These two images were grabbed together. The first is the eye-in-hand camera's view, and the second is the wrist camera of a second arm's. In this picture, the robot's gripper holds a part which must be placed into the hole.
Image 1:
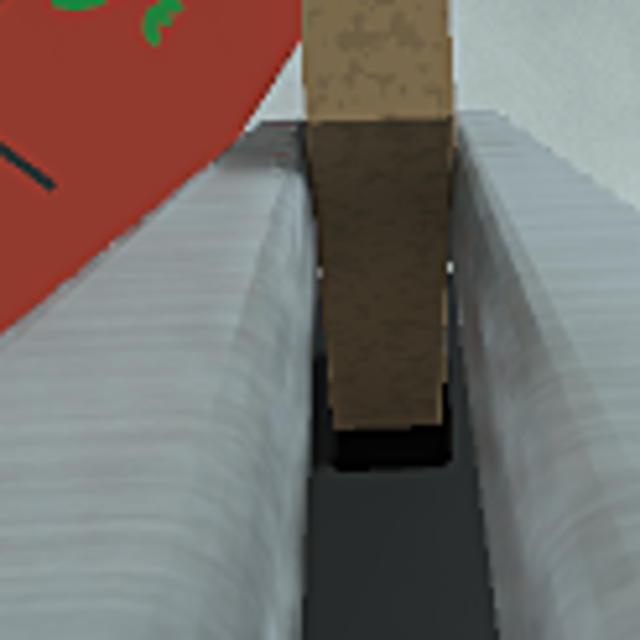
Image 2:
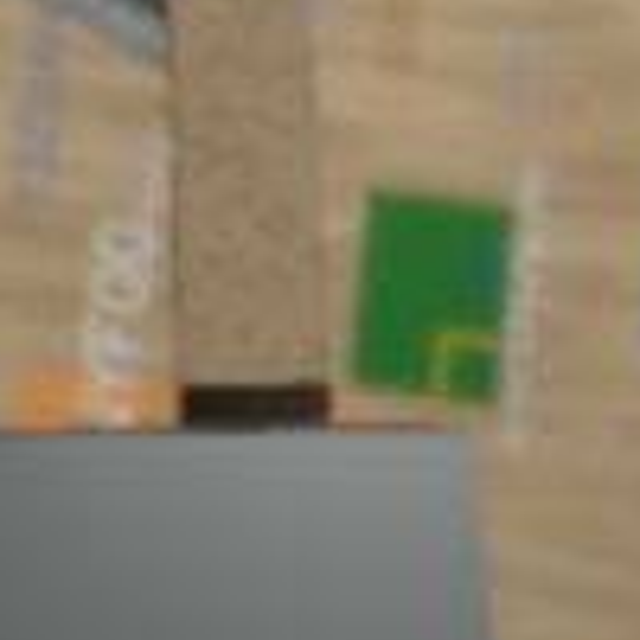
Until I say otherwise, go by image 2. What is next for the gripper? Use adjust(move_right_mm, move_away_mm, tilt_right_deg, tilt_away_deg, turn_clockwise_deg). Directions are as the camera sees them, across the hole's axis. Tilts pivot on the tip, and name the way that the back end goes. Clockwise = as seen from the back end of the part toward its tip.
adjust(-1.5, -0.2, 0, 0, 0)
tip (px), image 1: (385, 374)
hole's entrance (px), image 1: (388, 409)
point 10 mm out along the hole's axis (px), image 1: (387, 371)
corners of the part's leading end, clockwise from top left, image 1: (330, 325), (436, 320), (442, 424), (333, 429)
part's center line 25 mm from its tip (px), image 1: (382, 265)
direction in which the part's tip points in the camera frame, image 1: [-0.02, 0.45, 0.89]
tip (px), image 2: (254, 428)
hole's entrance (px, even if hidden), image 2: (231, 491)
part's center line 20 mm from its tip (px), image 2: (243, 169)
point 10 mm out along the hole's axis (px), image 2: (226, 355)
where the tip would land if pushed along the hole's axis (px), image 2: (257, 492)
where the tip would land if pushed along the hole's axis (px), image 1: (386, 392)
